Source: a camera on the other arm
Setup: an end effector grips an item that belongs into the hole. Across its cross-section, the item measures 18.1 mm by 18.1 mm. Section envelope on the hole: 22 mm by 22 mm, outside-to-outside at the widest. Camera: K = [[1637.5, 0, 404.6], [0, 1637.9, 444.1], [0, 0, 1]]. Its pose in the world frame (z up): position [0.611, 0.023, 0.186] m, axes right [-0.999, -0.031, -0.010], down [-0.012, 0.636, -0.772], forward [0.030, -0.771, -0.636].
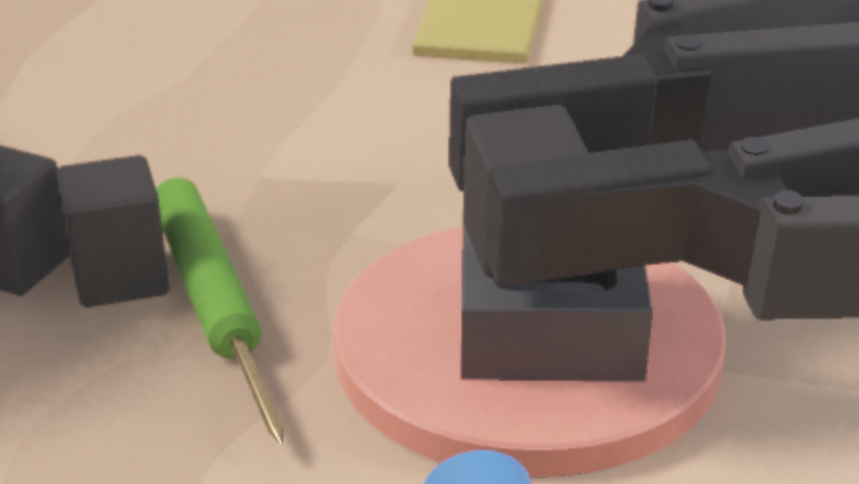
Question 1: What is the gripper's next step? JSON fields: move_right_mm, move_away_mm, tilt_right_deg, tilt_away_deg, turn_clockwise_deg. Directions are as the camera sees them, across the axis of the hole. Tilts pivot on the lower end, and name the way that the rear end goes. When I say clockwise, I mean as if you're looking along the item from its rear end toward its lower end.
{"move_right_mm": 5.9, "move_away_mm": 0.3, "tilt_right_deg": -1, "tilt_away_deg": 6, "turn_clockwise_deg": 14}
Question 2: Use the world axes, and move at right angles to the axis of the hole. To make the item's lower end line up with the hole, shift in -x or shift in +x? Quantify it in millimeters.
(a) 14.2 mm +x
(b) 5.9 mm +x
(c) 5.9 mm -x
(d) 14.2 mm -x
c
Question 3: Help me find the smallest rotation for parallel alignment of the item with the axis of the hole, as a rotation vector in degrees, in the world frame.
[6, 1, 0]
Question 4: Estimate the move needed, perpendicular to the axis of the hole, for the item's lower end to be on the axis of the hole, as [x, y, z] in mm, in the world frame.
[-5.9, 0.1, 0.0]
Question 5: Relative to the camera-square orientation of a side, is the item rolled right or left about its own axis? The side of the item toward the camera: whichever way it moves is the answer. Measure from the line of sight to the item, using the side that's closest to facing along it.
Right
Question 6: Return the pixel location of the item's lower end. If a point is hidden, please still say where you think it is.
[521, 244]
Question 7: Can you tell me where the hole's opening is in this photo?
[553, 256]
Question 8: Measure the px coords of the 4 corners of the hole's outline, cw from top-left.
[492, 223], [610, 224], [618, 291], [493, 290]
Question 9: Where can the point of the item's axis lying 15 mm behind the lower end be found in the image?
[526, 176]
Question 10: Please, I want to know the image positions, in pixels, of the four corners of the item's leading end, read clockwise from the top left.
[467, 223], [552, 211], [577, 266], [489, 278]
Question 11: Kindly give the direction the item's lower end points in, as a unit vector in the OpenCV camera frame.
[0.00, 0.70, 0.71]
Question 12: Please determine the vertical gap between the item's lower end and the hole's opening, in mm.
2.5
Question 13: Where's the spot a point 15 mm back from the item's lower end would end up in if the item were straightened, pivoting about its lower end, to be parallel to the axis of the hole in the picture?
[524, 171]
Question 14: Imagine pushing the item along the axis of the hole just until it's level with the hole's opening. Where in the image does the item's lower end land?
[521, 256]
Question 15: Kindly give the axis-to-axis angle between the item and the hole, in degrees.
5.9
